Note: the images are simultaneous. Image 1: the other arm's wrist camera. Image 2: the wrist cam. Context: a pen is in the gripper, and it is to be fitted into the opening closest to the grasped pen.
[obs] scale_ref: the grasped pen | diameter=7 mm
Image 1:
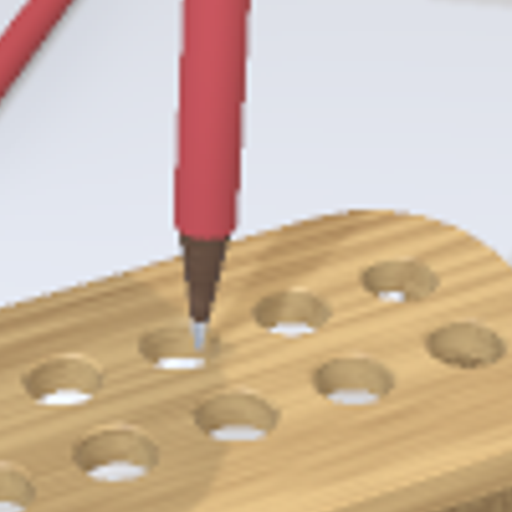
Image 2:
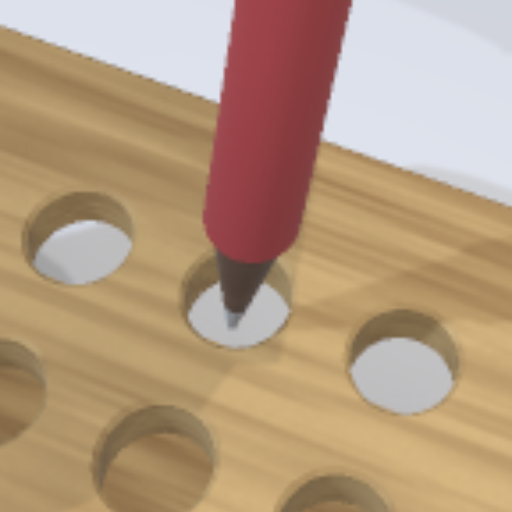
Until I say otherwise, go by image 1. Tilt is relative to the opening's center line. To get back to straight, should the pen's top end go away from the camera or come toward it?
Toward
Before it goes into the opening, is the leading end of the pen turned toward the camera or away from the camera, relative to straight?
toward
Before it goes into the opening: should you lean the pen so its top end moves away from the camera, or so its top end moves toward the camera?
toward
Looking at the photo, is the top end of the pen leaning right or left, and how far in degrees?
Right, 5°
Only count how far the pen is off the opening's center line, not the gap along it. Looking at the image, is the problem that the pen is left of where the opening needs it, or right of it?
It's right of it.
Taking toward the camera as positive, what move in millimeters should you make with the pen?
-2 mm
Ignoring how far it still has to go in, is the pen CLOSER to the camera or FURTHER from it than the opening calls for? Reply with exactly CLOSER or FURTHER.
CLOSER
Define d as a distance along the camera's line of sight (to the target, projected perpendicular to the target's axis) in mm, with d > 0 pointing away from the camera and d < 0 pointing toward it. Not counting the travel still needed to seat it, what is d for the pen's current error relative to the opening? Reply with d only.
-2
